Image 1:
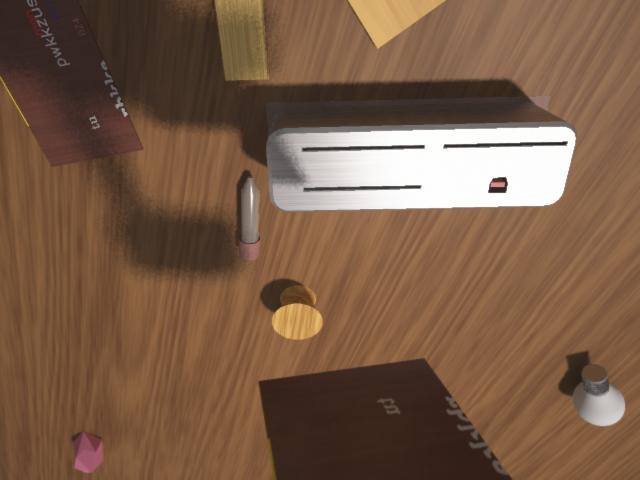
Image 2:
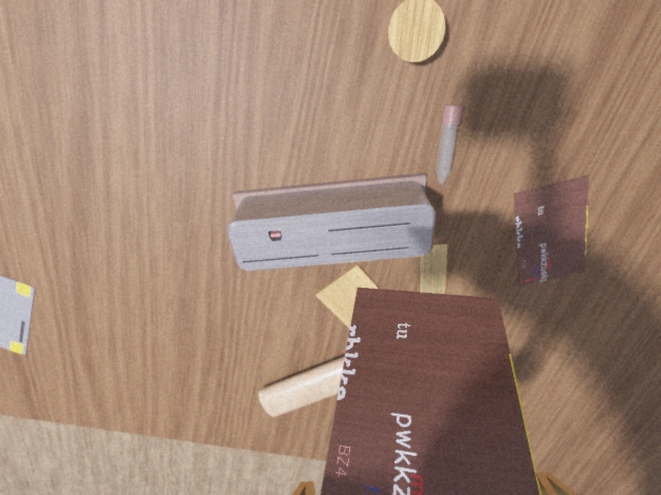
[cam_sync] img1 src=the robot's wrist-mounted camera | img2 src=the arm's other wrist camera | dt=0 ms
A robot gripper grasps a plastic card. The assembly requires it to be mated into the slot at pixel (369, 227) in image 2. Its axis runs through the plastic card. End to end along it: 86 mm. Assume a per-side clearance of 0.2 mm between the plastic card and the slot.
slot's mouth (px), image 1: (362, 188)
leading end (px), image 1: (343, 369)
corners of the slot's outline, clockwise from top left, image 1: (306, 188), (418, 185), (418, 188), (306, 190)
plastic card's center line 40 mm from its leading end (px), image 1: (387, 469)
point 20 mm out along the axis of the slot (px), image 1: (366, 205)
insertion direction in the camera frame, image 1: [0.00, -0.48, 0.88]
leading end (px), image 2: (424, 292)
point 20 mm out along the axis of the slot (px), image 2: (372, 243)
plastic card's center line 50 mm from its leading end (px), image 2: (426, 421)
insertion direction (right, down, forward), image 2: [0.00, -0.55, 0.84]
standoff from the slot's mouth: 94.6 mm
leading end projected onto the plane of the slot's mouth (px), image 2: (389, 194)
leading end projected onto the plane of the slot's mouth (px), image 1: (333, 232)
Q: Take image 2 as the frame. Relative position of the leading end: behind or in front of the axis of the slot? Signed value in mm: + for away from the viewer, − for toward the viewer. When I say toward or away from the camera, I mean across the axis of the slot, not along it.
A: -19.5
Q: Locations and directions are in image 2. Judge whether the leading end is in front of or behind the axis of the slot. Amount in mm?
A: in front, 19.5 mm
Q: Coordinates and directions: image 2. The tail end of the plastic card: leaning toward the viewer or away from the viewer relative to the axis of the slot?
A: away
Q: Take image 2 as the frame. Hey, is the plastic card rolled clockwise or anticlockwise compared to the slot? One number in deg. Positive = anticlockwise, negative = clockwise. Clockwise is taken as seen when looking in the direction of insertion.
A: -1
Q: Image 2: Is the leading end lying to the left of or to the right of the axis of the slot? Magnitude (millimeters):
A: right, 18.1 mm
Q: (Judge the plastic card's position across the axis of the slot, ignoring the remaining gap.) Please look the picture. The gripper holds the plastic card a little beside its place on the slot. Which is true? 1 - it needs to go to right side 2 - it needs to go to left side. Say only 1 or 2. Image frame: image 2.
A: 2
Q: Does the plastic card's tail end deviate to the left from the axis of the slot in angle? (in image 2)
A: yes
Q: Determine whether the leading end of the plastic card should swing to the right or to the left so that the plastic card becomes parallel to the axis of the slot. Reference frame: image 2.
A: left
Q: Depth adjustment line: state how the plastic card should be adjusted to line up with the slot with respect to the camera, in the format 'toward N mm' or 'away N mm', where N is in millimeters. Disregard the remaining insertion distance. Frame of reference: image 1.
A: toward 20.6 mm
